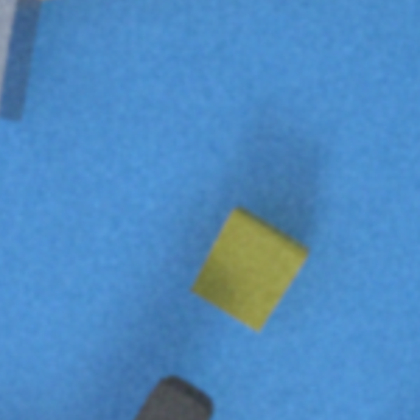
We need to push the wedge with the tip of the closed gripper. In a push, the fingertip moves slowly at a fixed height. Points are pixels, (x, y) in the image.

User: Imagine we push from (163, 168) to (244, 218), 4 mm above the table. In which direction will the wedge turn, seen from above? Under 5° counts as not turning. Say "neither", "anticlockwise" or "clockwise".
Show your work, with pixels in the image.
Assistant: In the image, it goes mostly right.
The center of mass is at (254, 260).
The push's line passes above the center of mass.
Pushing right, above the center of mass, turns it clockwise.
Answer: clockwise
